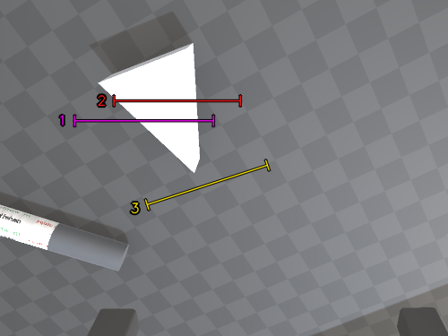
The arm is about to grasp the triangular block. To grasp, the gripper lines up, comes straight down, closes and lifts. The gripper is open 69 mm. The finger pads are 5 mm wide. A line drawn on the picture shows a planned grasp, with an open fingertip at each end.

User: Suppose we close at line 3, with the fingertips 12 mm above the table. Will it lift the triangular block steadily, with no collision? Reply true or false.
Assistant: false
